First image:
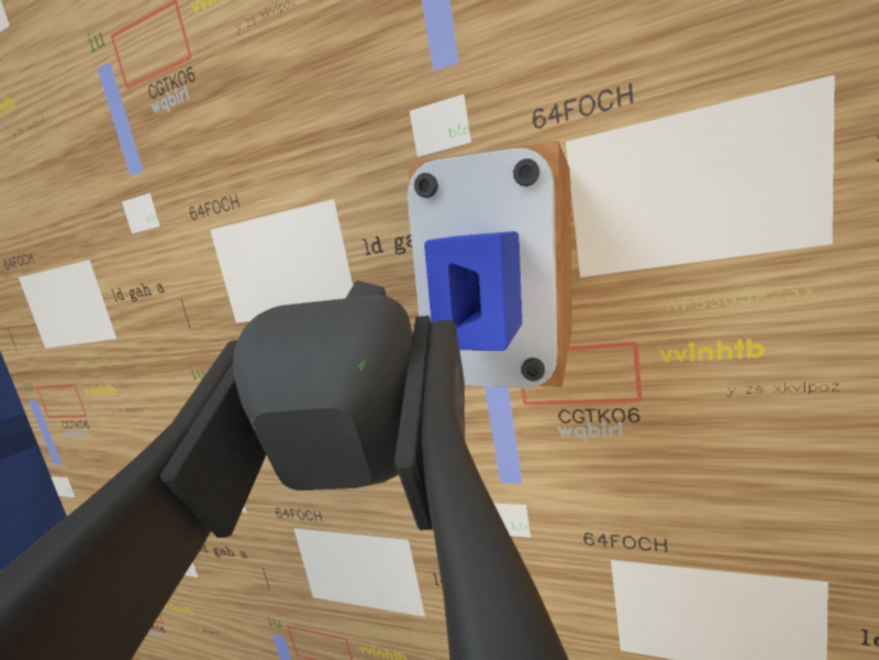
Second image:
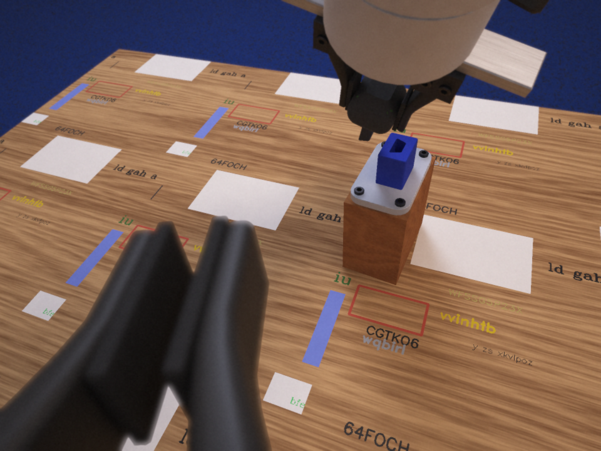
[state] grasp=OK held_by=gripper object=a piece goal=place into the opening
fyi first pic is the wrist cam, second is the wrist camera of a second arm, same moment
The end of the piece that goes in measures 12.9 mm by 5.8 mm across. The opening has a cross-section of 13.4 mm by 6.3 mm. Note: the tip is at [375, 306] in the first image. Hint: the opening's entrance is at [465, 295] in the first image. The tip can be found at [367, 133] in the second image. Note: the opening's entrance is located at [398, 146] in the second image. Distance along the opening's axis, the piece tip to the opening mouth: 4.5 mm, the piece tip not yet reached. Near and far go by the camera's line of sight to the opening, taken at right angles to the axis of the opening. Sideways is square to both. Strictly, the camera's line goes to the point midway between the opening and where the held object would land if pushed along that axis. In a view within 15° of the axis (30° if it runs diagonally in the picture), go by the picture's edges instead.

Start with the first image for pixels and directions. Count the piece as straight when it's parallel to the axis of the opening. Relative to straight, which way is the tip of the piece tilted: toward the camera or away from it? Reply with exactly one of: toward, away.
away

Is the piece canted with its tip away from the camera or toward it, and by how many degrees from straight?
Tip away from the camera, 7.1°

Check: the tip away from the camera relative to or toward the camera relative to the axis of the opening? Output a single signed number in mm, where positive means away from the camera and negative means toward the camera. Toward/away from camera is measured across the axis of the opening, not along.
17.0

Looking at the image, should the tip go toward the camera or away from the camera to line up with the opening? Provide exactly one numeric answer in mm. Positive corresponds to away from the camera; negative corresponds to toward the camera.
-17.0

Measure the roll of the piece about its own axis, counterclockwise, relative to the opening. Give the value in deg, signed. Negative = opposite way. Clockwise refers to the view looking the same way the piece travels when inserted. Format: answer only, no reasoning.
0.0

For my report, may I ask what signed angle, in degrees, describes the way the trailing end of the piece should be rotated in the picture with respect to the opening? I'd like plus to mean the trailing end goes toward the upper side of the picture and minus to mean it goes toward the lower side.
+20.6°

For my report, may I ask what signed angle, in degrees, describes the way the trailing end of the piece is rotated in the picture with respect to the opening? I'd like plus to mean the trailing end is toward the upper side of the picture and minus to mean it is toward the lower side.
-20.6°
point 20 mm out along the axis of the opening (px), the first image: [429, 317]
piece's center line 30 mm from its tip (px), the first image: [335, 401]
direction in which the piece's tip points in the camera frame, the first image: [0.06, -0.50, 0.86]
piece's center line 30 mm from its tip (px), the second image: [378, 99]
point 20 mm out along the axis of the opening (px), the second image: [402, 115]
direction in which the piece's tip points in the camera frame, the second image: [-0.04, 0.37, 0.93]
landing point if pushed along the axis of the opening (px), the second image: [366, 140]
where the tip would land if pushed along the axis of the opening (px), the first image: [385, 302]
